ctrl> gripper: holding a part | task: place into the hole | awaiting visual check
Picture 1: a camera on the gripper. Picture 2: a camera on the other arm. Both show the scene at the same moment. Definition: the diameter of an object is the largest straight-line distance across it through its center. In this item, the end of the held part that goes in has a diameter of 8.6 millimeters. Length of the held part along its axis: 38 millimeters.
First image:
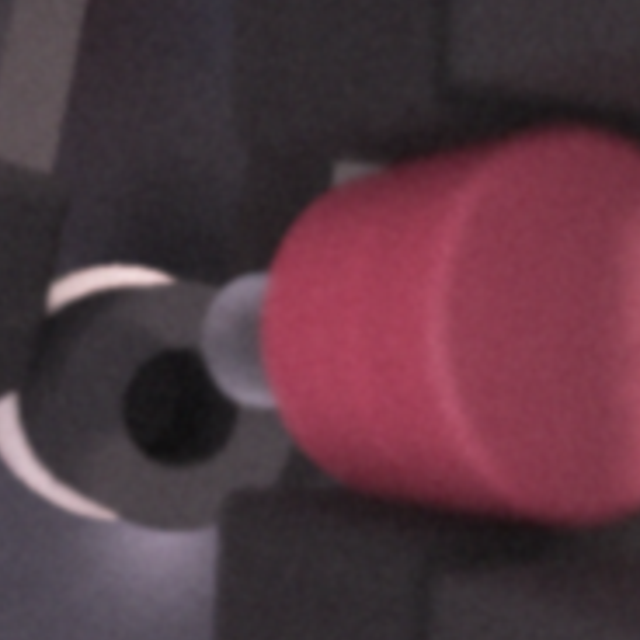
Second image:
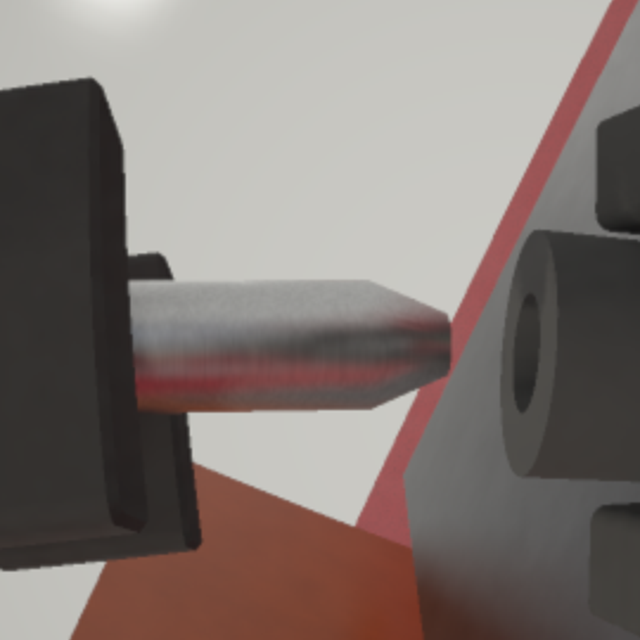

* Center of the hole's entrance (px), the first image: [181, 407]
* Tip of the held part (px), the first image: [229, 342]
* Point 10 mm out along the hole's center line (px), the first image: [228, 418]
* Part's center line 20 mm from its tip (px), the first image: [383, 334]
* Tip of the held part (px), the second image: [445, 344]
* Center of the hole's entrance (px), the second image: [525, 352]
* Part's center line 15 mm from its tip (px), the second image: [220, 346]
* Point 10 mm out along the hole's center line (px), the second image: [390, 343]
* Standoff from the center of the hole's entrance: 6.7 mm
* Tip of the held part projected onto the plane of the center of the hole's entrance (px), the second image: [541, 351]
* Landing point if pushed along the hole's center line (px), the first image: [198, 339]
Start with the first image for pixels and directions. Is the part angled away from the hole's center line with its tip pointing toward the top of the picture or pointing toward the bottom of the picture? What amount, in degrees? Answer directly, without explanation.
Down, 3 deg
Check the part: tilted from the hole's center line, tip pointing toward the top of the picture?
No
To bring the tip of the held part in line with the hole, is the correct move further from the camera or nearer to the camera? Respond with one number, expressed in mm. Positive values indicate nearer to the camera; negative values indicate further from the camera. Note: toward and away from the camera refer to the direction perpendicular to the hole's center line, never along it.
+0.5
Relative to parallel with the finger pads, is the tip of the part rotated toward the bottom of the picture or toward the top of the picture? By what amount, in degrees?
Down, 3 deg
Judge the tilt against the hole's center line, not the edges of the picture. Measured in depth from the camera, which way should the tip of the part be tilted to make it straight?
Away from the camera
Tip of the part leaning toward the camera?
Yes
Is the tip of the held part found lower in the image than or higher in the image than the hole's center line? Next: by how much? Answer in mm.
Higher, 5.1 mm
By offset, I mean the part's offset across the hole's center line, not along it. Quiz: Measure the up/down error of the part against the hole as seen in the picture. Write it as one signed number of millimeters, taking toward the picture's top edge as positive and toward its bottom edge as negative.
+5.1 mm
